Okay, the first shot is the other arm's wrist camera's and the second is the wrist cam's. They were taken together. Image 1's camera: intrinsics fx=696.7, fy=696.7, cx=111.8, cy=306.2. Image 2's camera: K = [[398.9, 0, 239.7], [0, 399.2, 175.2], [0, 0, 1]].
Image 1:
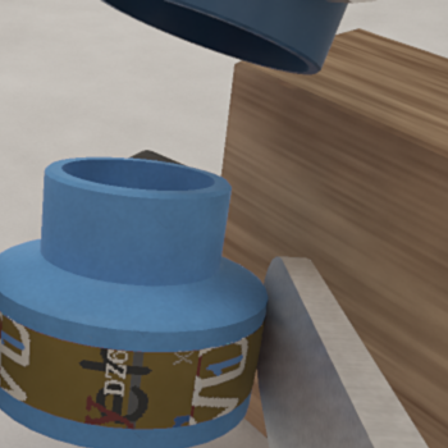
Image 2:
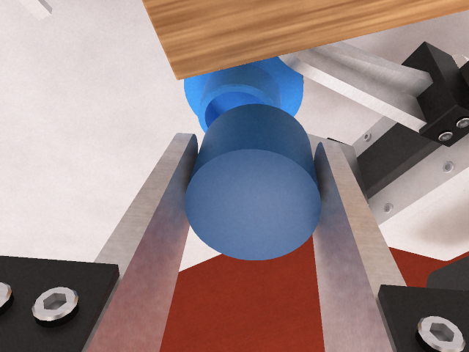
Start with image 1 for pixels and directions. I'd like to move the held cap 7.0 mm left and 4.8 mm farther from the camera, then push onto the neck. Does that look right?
Not yet. Swing the held cap's rear end 14.0 deg left and 6.2 deg closer to the camera, pivoting on its leading end. Then make that move, and slide it straight on.
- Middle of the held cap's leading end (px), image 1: (202, 32)
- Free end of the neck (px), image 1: (138, 173)
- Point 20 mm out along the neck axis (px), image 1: (152, 36)
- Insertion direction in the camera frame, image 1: [-0.09, 0.93, 0.36]
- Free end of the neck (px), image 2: (238, 120)
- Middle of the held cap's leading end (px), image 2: (255, 155)
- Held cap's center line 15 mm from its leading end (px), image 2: (254, 181)
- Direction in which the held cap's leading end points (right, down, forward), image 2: [0.07, -0.52, 0.85]
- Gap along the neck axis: 21.1 mm
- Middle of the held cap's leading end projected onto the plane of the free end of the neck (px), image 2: (260, 113)
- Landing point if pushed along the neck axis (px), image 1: (183, 183)
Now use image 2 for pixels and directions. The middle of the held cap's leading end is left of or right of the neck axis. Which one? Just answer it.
Right
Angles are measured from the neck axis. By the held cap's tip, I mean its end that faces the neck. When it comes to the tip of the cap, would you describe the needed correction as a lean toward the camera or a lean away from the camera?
Toward
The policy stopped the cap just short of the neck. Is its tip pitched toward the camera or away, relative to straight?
Its tip is pitched away from the camera.
